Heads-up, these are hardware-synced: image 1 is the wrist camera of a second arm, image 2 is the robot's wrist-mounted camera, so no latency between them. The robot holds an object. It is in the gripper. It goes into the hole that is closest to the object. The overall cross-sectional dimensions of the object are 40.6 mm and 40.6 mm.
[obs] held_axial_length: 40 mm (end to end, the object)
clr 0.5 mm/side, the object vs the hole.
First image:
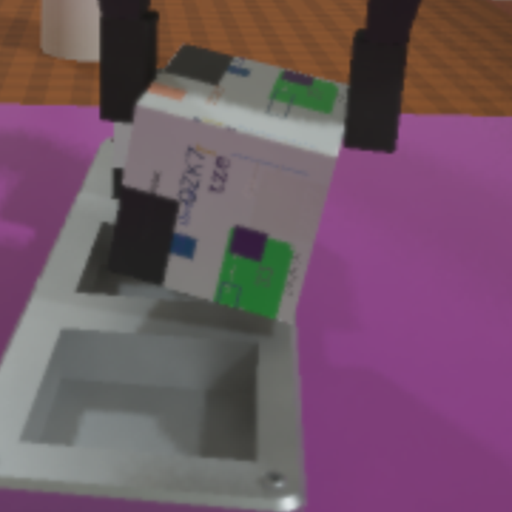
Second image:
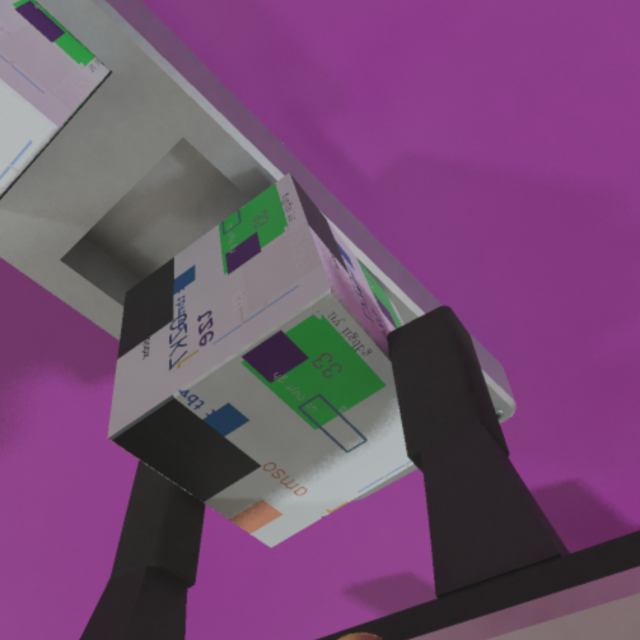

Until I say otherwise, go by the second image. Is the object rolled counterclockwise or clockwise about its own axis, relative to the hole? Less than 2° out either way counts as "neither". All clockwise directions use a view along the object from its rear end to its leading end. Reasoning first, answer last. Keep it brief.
Across its leading end, its midline runs from (193,349) to (346,244)
Matched to the hole, that would run from (202,357) to (338,235)
So it's rolled about 8° clockwise
Answer: clockwise
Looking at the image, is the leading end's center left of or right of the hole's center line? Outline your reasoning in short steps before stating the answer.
Leading end at (267,298), hole at (194,265)
Gap along the axis ≈ 8.9 mm
Pushed straight in, it lands at (270,275)
Its miss has a component of 76.8 px right
Scale that way ≈ 4.56 px/mm
Offset = 76.8 / 4.56 = 16.8 mm
Answer: right
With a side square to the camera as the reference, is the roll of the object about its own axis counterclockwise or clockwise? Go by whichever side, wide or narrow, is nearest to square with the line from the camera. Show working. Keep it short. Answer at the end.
Across its leading end, its midline runs from (193,349) to (346,244)
Square to the camera, that would run from (172,318) to (361,279)
So it's rolled about 27° counterclockwise
Answer: counterclockwise
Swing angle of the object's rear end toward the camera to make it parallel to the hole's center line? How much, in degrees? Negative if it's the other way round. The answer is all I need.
-4
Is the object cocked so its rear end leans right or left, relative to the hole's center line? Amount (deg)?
right, 10°
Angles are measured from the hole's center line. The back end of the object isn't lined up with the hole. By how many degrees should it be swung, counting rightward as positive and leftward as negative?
-10°
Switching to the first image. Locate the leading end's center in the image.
(216,252)
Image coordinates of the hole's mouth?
(173,260)
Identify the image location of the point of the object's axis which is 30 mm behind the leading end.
(243,135)
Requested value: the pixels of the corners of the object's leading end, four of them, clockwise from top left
(153,191), (313,235), (291,325), (106,271)
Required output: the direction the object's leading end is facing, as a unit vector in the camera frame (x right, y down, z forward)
[-0.18, 0.89, 0.42]
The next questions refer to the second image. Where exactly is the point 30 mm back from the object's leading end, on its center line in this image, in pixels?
(287,397)
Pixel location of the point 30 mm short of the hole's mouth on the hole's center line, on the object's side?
(167,355)
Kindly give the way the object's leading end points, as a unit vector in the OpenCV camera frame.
[-0.18, -0.56, 0.81]
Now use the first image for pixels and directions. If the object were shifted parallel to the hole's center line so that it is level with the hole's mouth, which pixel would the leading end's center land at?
(214,288)
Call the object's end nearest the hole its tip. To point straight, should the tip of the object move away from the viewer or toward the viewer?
toward
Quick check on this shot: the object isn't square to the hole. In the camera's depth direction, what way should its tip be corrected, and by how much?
Toward the camera, 7°
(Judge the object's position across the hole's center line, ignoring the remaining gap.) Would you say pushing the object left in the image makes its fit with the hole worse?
No
